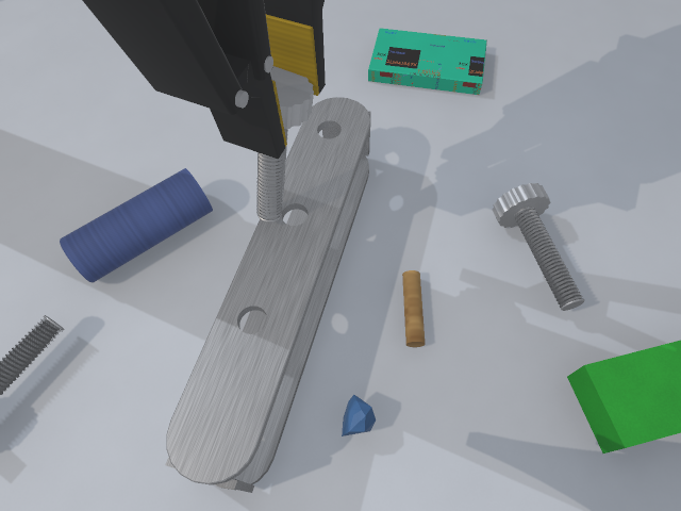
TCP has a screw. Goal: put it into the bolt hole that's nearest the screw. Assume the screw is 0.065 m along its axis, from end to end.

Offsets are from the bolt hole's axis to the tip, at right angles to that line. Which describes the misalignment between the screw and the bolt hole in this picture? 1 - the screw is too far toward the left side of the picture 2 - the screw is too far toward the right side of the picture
1

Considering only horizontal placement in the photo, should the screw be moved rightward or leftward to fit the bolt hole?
It should be moved rightward.

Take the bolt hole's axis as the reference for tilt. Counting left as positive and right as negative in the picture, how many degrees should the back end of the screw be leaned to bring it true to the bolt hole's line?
13°

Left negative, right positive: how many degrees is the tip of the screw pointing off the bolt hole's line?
-13°

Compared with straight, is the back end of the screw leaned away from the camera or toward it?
Away from the camera

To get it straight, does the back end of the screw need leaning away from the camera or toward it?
Toward the camera

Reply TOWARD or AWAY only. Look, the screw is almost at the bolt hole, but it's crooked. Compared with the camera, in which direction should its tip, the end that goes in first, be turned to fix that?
AWAY
